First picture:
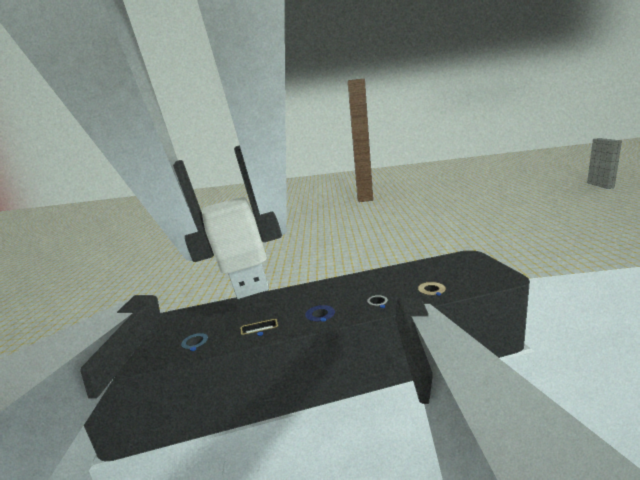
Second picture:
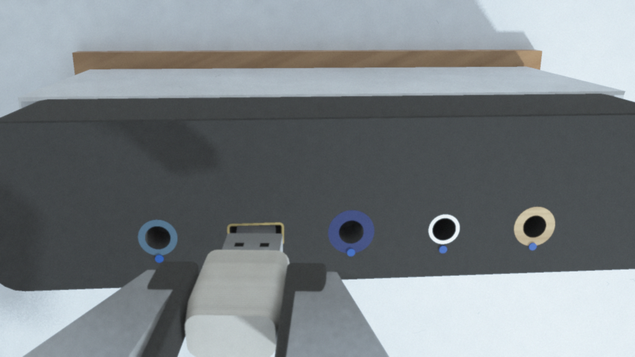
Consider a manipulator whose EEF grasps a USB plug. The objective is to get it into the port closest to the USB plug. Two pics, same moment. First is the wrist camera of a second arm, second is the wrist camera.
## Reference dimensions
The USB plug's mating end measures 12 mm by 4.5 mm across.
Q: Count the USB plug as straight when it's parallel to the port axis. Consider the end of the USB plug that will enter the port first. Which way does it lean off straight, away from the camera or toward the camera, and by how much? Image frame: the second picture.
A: Toward the camera, 4°
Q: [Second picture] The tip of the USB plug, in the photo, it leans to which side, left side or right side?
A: right
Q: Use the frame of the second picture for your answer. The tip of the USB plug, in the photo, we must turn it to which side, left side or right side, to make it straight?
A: left
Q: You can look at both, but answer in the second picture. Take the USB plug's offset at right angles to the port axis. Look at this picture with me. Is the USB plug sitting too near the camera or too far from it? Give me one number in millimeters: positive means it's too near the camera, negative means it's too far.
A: +4 mm
